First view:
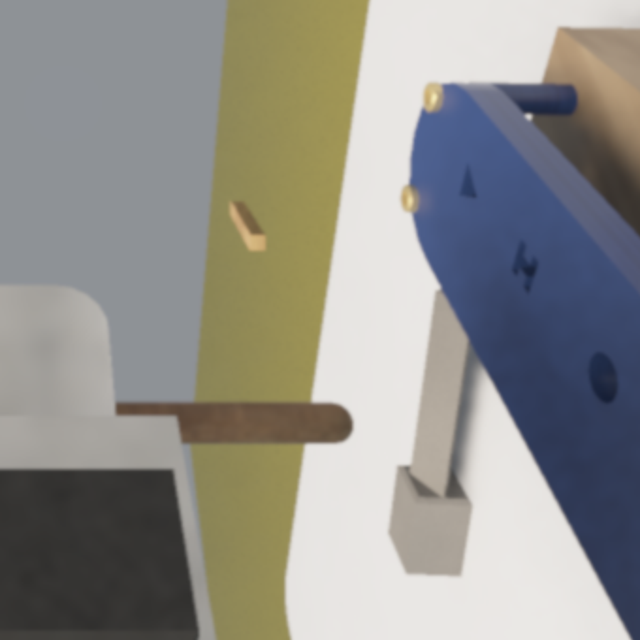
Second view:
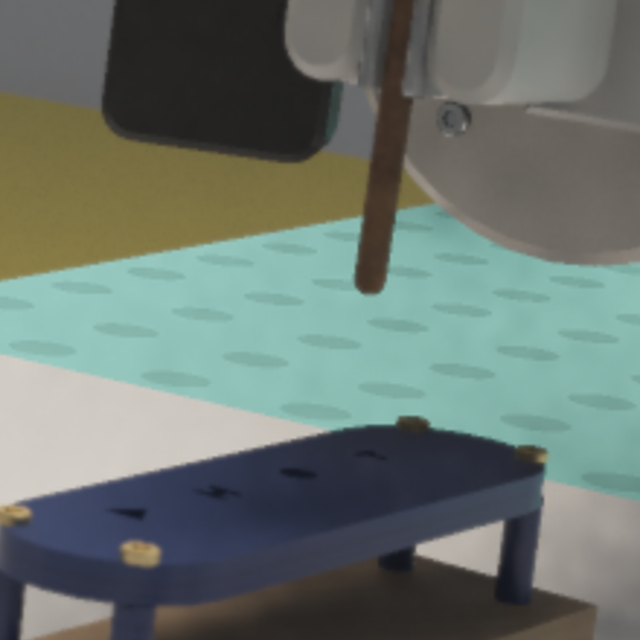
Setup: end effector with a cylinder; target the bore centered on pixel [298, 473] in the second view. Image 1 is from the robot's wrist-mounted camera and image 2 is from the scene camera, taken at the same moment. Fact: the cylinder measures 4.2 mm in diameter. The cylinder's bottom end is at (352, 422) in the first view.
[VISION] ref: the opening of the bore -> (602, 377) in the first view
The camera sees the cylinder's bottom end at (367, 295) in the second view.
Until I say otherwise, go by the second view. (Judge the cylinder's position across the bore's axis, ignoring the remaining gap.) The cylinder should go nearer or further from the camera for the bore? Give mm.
Further, 2 mm.

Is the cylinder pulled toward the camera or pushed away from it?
pulled

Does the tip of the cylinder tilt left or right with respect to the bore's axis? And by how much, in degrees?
1 degree left

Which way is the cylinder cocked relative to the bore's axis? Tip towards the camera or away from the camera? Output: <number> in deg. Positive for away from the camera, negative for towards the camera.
-2
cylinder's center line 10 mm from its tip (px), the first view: (258, 422)
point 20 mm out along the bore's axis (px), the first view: (404, 370)
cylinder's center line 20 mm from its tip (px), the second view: (390, 139)
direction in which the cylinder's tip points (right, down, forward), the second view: [-0.13, 0.98, 0.17]
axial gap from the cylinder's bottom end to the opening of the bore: 25 mm
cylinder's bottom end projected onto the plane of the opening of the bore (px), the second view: (345, 483)
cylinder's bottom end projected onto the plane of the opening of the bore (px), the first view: (591, 431)
